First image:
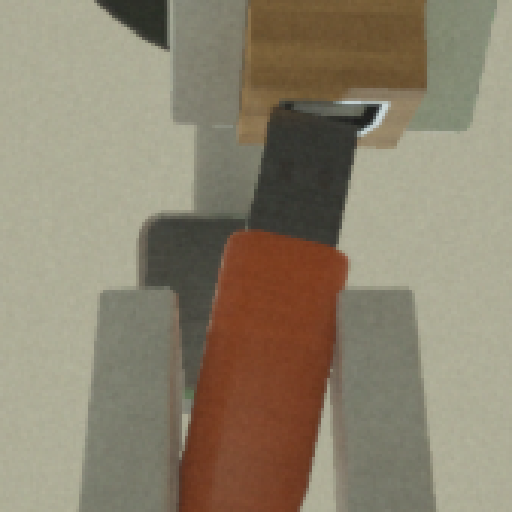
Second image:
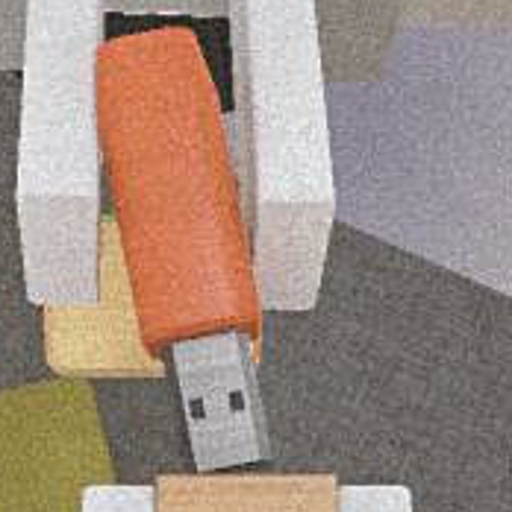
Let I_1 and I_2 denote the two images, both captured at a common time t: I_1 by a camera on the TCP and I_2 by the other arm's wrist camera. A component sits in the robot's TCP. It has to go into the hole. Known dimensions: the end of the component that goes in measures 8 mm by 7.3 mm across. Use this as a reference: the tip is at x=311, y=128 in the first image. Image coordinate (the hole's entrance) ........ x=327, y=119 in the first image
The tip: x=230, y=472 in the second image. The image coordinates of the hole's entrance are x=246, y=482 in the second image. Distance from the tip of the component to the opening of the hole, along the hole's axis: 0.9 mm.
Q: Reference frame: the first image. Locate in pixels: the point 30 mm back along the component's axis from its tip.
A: x=246, y=453

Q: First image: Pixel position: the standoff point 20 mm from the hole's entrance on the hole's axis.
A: x=330, y=336

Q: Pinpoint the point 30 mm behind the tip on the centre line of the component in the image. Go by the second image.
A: x=165, y=146

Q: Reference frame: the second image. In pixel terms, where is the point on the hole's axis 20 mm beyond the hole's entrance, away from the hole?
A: x=246, y=261

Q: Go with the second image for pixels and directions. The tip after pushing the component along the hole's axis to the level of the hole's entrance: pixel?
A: x=230, y=482

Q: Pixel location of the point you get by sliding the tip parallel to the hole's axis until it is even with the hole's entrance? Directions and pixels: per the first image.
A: x=311, y=118

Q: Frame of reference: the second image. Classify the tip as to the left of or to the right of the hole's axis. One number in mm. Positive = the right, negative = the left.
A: -1.5

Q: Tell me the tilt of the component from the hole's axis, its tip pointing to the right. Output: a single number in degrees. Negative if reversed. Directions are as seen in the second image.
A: 11
